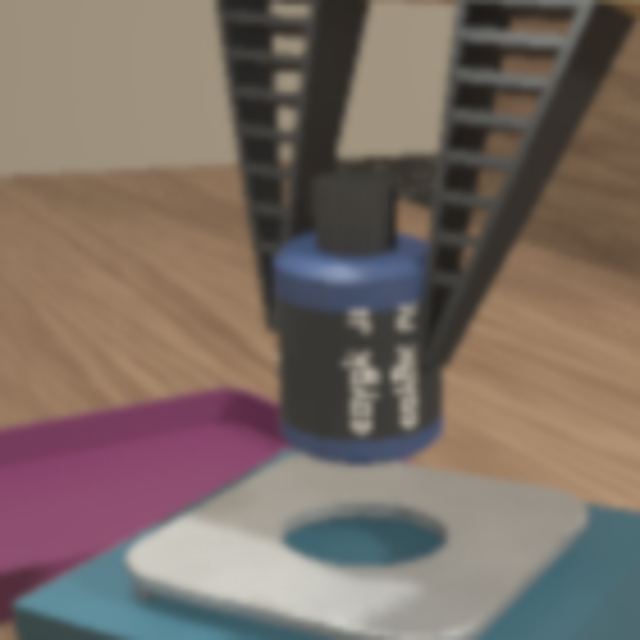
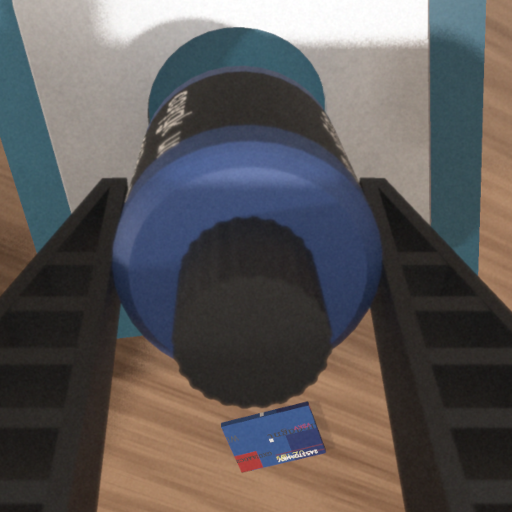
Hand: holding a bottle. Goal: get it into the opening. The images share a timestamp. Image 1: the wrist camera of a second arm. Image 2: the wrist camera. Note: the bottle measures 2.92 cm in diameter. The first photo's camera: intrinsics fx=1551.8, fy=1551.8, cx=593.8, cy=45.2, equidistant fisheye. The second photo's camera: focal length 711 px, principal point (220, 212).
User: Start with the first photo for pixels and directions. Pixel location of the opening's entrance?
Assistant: (363, 533)
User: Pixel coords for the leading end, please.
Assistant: (362, 438)
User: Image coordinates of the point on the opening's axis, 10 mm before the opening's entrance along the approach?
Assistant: (363, 483)
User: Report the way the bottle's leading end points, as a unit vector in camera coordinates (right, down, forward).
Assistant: [-0.01, 0.99, 0.13]
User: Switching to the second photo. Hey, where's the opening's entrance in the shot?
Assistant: (237, 116)
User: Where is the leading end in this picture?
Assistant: (239, 158)
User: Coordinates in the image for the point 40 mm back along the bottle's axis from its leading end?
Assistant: (249, 299)
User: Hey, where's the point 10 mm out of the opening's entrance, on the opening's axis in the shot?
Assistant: (238, 138)
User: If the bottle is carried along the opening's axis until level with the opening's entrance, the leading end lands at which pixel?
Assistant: (237, 114)
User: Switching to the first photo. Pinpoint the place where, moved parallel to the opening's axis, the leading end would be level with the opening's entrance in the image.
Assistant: (362, 534)
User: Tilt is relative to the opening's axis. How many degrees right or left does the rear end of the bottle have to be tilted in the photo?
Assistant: 2° right.
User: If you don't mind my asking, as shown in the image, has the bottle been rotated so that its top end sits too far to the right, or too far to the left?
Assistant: Its top end sits 2° too far to the left.
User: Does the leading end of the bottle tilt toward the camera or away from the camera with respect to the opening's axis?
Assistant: Away
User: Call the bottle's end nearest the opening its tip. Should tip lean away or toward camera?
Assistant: toward
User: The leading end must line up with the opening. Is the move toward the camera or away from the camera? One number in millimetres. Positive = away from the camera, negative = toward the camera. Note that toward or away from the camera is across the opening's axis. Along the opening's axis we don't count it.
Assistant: +0.3
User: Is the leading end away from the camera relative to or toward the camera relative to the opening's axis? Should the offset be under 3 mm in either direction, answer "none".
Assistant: none
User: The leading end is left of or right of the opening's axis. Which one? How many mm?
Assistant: Left, 0.2 mm
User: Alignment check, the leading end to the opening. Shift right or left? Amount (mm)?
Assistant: Right, 0.2 mm
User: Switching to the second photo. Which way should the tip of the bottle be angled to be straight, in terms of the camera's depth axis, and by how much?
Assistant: Toward the camera, 3°
